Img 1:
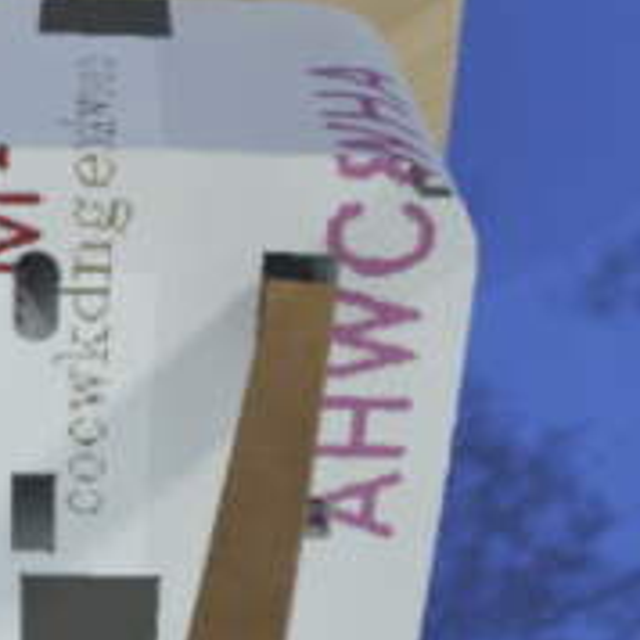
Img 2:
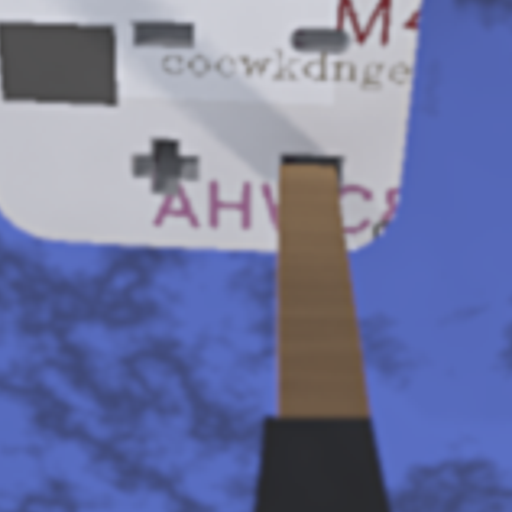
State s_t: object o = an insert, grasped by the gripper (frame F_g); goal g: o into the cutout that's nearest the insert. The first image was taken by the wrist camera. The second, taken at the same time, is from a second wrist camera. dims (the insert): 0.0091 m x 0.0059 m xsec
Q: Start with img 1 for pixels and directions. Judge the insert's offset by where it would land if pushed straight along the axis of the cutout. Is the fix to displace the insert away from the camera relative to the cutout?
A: No
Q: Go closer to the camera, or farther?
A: Closer.
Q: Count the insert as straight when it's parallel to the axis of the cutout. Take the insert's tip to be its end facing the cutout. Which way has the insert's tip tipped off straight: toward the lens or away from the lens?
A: Away from the lens, by 2.9°.
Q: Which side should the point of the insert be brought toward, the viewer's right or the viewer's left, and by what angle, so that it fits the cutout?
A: The viewer's left, 10.4°
